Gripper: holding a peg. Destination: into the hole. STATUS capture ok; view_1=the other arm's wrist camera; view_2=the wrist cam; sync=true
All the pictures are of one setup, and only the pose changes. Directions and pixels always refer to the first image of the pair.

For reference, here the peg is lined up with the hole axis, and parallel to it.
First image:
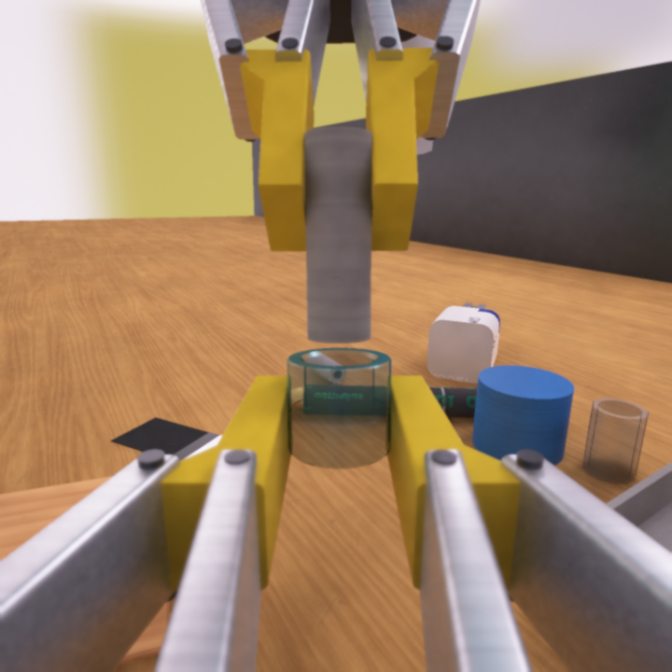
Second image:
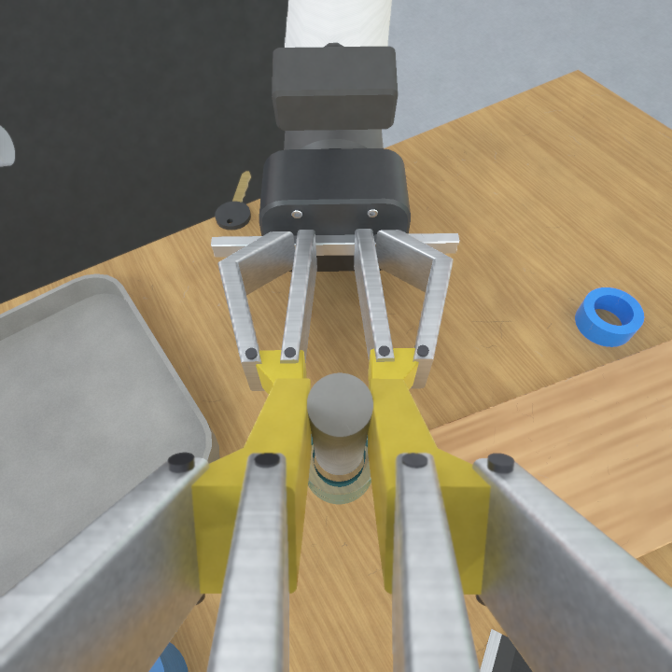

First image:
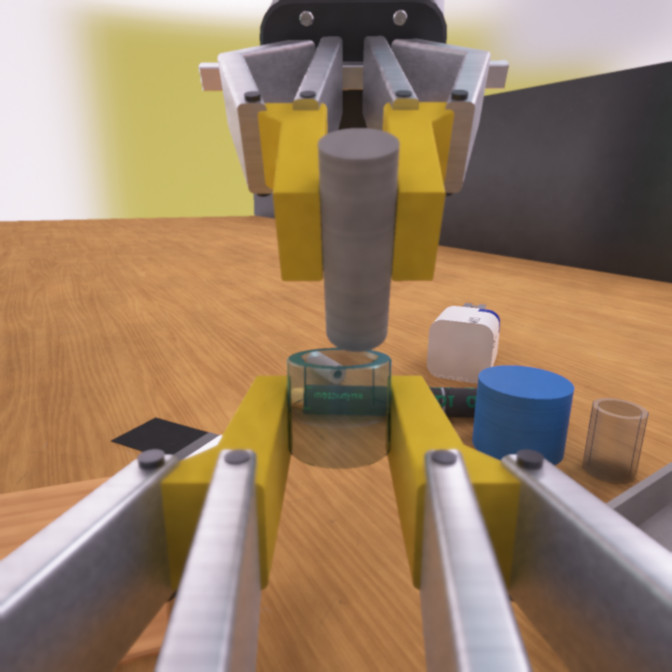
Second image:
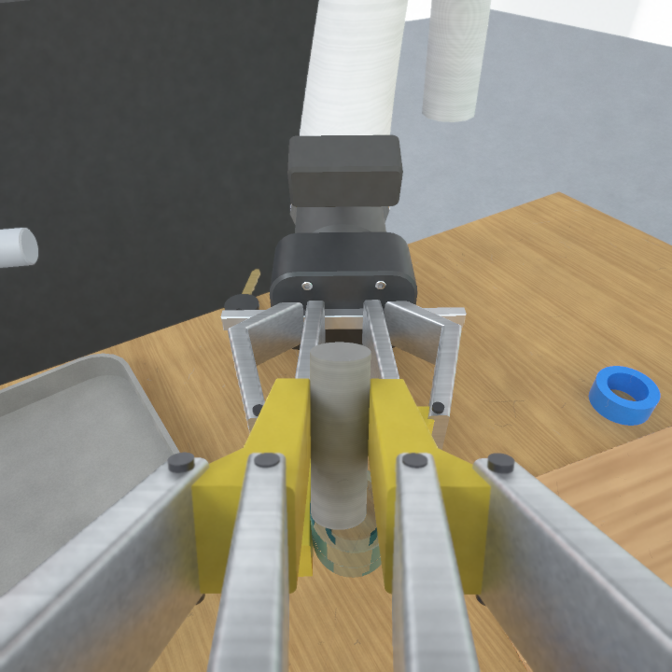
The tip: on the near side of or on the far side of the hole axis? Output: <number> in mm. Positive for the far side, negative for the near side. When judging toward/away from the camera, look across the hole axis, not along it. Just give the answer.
4
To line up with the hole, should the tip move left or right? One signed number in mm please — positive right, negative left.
-4
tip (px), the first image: [356, 330]
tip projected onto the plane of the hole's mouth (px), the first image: [356, 354]

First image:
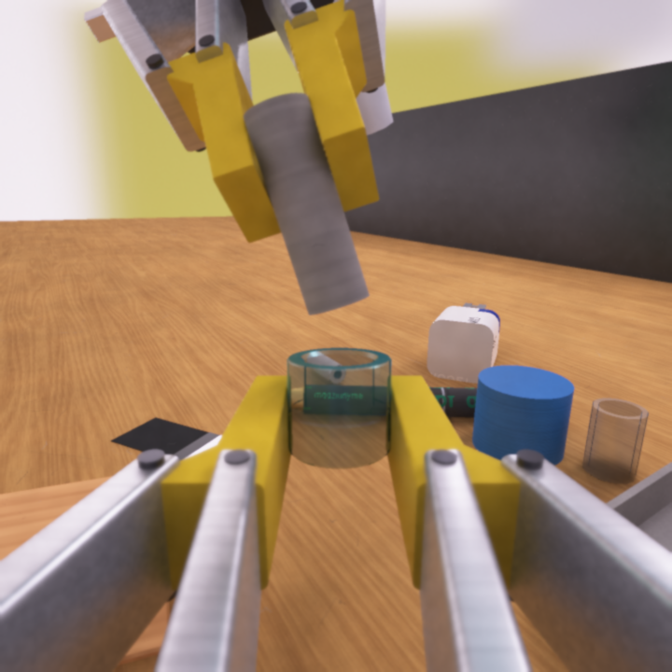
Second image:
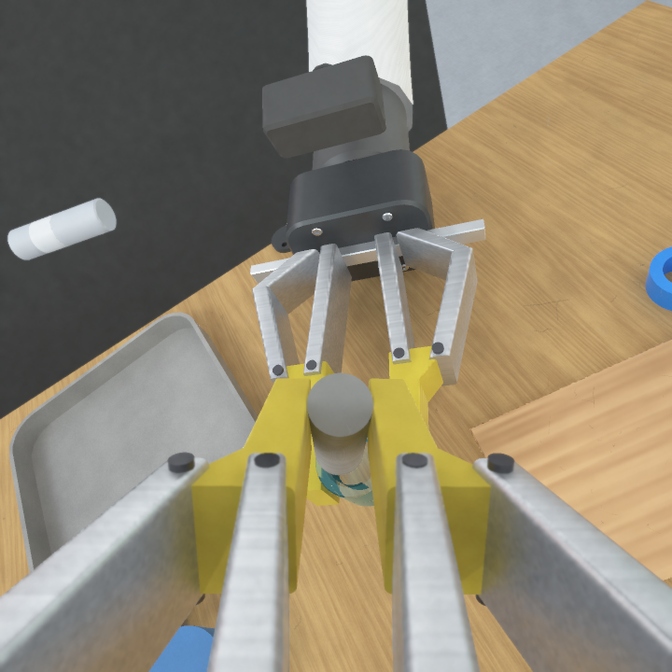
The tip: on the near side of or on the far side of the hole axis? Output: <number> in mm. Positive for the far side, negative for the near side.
0
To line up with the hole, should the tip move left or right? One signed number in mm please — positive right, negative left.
0
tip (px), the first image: [339, 304]
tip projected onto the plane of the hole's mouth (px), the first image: [339, 357]

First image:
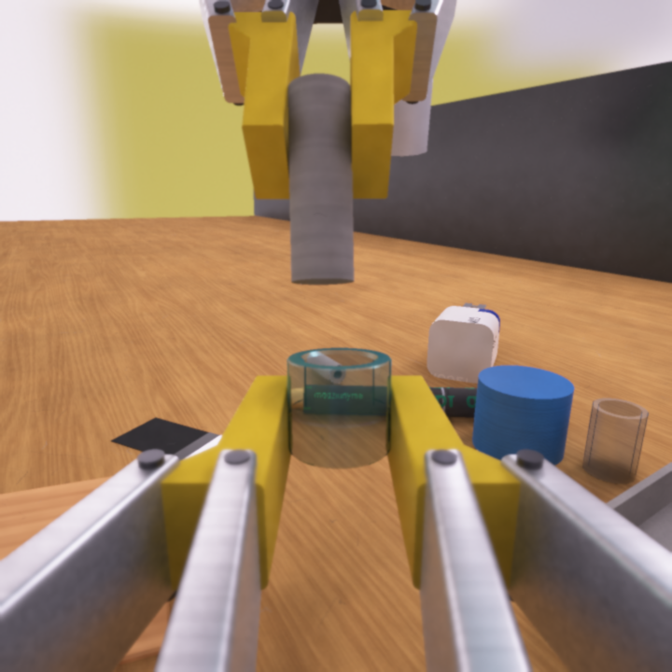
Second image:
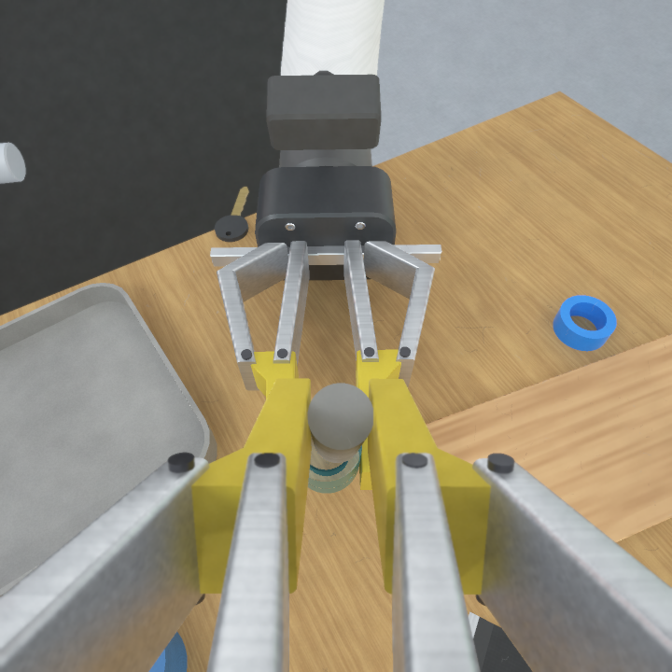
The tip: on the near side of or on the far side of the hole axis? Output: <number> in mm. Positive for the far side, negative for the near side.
3
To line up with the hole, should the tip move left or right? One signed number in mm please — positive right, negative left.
4
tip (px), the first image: [322, 281]
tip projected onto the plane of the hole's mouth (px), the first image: [323, 355]

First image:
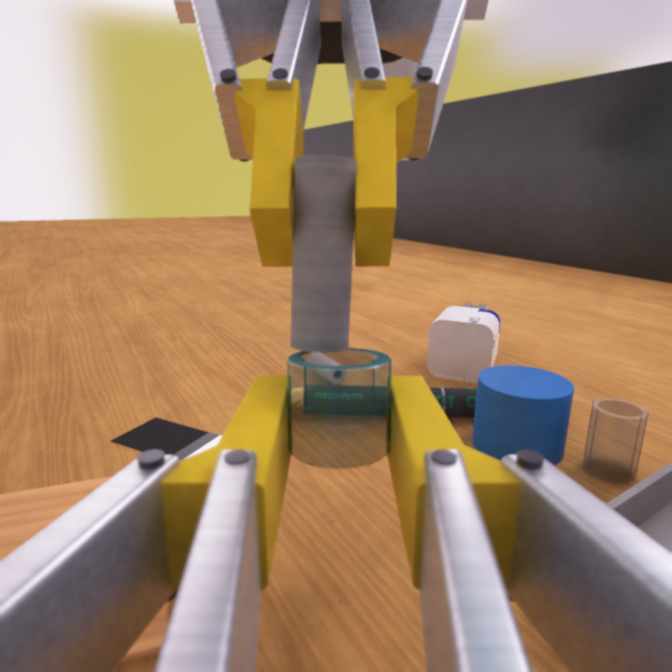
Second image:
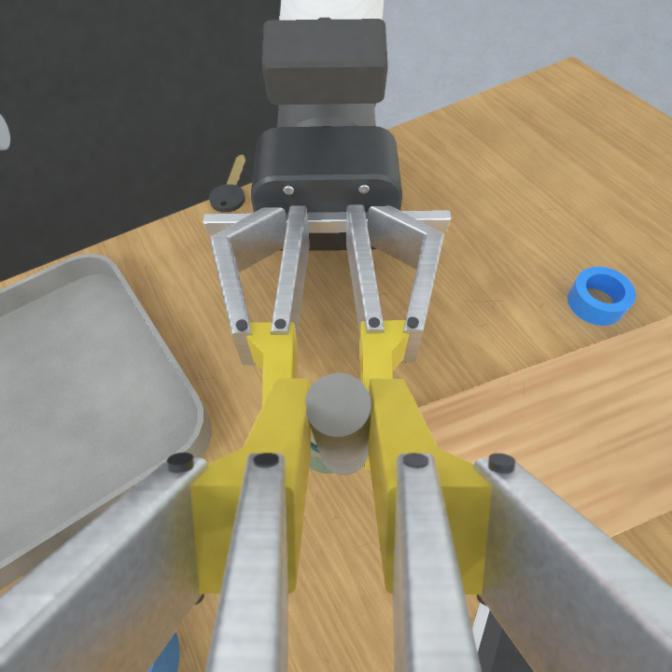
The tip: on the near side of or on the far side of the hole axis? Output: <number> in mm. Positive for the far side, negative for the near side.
10
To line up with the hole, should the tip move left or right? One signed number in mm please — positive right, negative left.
5
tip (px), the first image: [319, 346]
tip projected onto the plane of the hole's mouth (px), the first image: [319, 349]

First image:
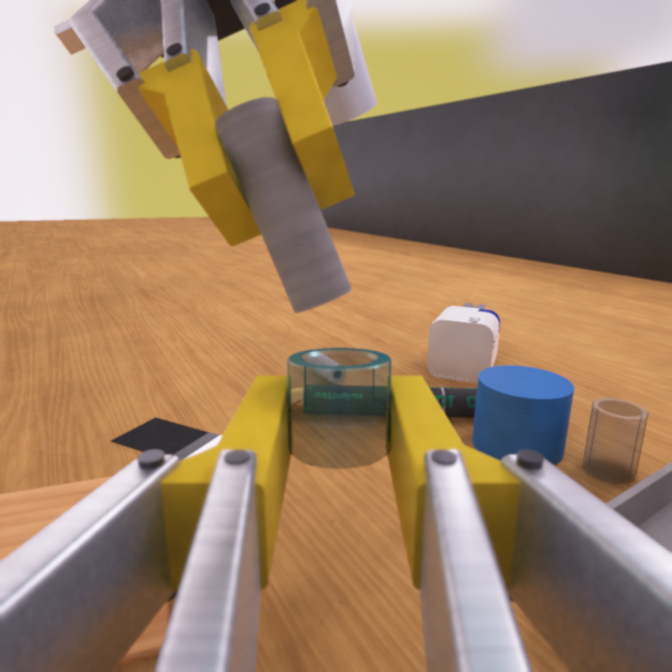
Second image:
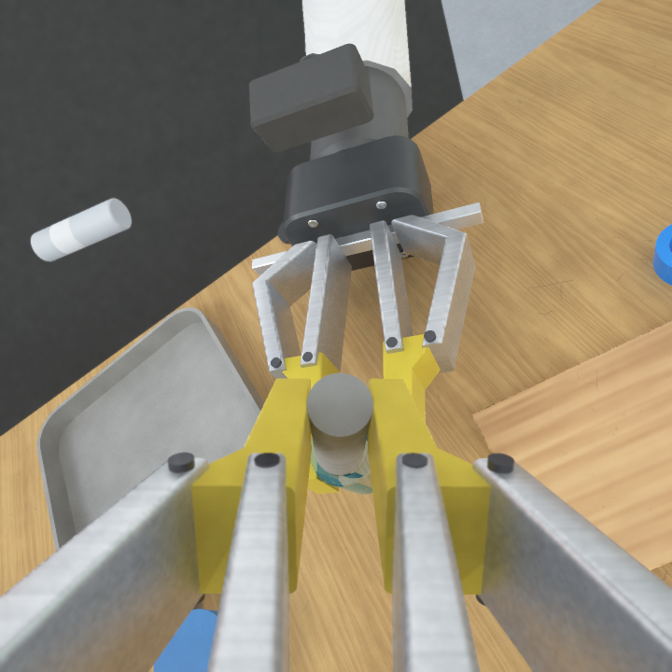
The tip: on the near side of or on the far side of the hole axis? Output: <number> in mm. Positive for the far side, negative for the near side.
4
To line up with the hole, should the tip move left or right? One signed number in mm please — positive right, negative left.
4
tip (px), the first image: [323, 300]
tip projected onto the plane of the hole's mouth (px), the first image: [323, 354]
